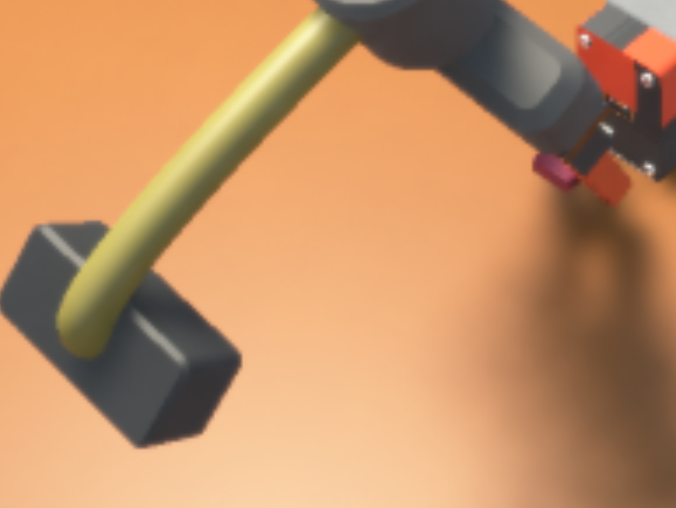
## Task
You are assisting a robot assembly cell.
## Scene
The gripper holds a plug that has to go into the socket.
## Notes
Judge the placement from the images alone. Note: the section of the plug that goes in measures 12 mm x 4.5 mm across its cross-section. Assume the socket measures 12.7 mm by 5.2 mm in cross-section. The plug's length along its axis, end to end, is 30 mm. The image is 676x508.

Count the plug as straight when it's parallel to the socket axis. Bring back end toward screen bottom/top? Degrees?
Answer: Toward screen top, 4°
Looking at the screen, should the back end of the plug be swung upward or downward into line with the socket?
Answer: upward
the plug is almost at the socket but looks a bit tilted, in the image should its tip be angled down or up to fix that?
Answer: its tip should be angled down.
